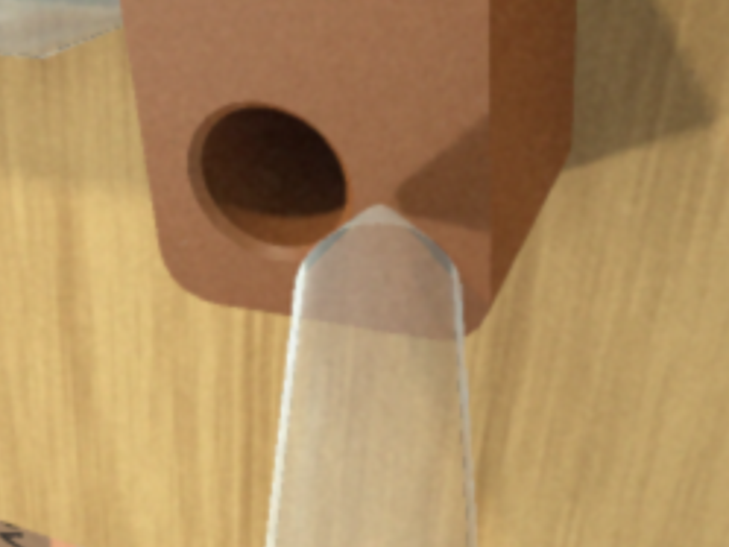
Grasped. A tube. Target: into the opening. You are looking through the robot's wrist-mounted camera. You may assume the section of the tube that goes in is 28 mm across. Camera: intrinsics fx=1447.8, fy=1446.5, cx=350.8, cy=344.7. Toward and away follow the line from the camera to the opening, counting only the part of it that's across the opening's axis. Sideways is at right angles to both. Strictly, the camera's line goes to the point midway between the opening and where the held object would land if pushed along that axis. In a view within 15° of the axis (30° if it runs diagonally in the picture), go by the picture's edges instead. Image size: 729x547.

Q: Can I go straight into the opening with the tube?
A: No. Tilt the tube's back end 15° to the left and 12° further from the camera, pivoting on its leading end. Shift the tube 20.8 mm to the left and 12.9 mm further from the camera. Then guide it straight in.
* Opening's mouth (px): (268, 183)
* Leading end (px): (379, 222)
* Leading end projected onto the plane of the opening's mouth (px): (390, 206)
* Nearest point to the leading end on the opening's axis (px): (256, 198)
